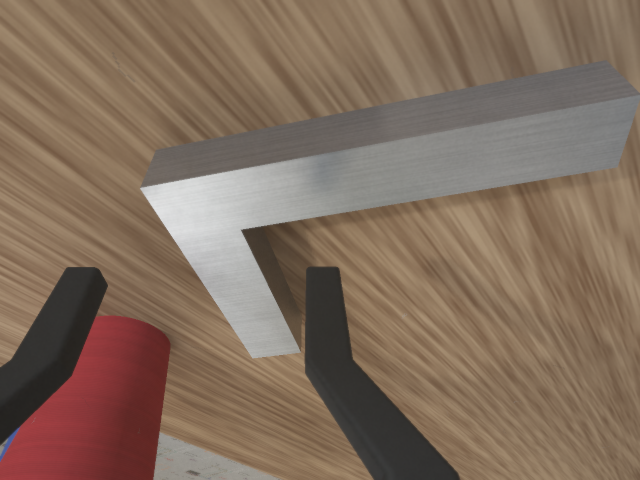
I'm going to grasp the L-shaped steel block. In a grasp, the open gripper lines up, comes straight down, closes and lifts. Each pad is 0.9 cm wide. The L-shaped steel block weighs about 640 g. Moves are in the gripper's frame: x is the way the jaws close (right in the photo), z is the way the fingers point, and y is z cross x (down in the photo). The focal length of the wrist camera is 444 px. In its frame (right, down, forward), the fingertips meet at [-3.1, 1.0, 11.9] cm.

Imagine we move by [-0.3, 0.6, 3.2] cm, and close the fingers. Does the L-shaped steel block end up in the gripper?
Yes.

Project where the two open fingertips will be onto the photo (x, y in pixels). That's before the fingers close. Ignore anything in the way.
[132, 212] and [297, 212]

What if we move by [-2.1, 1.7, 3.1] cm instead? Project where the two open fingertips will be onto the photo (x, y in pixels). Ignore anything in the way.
[88, 238] and [245, 238]

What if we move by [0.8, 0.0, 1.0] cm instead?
[144, 248] and [334, 248]

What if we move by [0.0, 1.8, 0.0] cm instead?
[125, 316] and [307, 315]

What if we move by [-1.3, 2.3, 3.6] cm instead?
[120, 241] and [271, 240]

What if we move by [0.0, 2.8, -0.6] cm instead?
[129, 350] and [307, 349]
